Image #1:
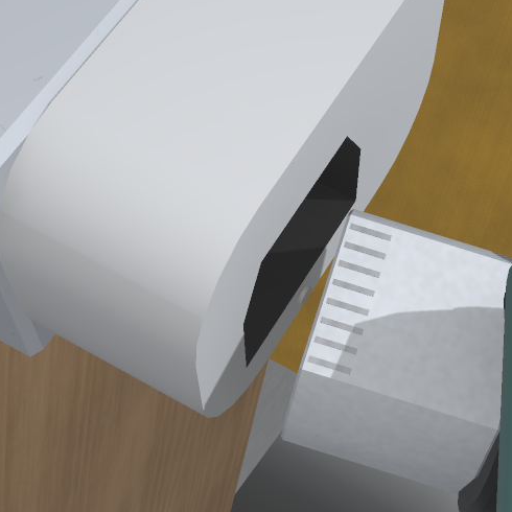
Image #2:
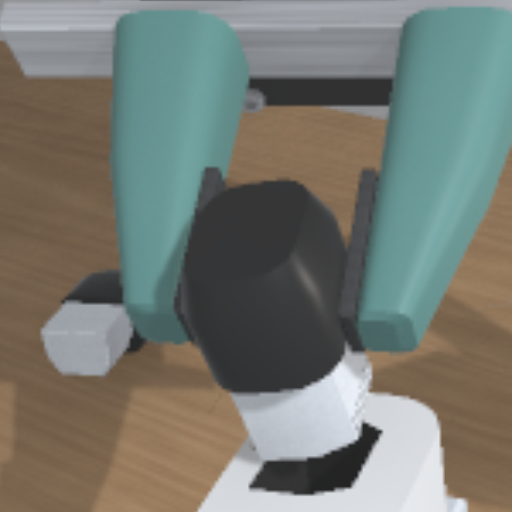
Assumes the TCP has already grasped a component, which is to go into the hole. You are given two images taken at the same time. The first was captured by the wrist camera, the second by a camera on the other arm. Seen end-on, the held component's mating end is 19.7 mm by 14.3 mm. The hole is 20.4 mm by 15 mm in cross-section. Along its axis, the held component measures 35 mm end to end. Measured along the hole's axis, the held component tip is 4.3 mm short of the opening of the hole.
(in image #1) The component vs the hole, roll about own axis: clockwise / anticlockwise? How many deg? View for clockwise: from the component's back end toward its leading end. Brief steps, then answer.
Across its leading end, its midline runs from (283, 422) to (349, 214)
Matched to the hole, that would run from (284, 418) to (348, 219)
So it's rolled about 7° anticlockwise
So: 7 degrees anticlockwise

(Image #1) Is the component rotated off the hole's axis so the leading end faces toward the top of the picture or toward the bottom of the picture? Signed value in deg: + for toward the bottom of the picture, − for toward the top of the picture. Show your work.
Leading end at (317, 314)
10 mm back along its center line: (428, 348)
If it were straight, that would be at (420, 368)
The difference has a component of 20.5 px toward the top of the picture
At about 11.7 px/mm, that's 20.5 / 11.7 = 1.8 mm
Its back end leans asin(1.8 / 10) = 10° that way, so its leading end points toward the bottom of the picture
So: 10

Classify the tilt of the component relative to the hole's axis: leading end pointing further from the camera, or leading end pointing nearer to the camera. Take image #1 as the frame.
nearer

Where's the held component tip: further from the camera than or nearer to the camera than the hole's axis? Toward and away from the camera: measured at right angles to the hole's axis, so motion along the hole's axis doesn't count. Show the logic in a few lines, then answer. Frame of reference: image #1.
Image #1: leading end at (317, 314), hole at (304, 241)
Image #2: leading end at (320, 409), hole at (320, 453)
Let g be the gap along the axis, d the offset away from image #1's camera, and s the offset downward in image #1
s ≈ 5.1 mm
In image #1 it looks 3.9 mm out along the axis: 0.97 g + 0.24 d - 0.01 s = 3.9
In image #2 it looks 1.0 mm across the axis (right is positive): -1.0 d = 1.0
Solving: g = 4.3 mm, d = -1.0 mm
So: nearer
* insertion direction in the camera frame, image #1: [-0.88, -0.44, 0.20]
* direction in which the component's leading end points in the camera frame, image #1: [-0.96, -0.30, 0.00]
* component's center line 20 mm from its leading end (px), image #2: (280, 312)
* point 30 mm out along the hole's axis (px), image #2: (293, 275)
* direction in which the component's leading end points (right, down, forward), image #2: [0.25, 0.70, 0.67]
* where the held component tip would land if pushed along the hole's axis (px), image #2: (323, 433)
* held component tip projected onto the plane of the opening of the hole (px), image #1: (275, 292)
